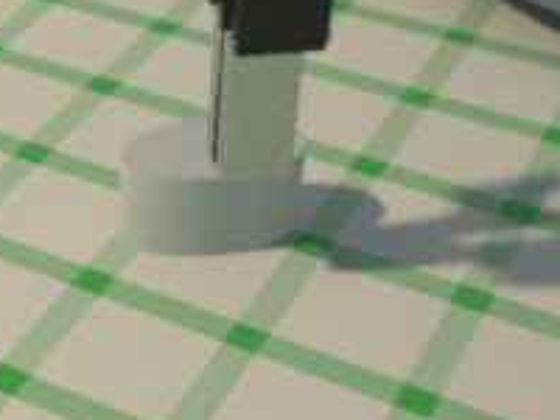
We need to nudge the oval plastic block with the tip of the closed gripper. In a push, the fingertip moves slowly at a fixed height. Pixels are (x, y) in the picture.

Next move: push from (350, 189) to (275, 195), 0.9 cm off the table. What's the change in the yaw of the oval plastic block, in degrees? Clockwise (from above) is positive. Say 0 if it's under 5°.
0
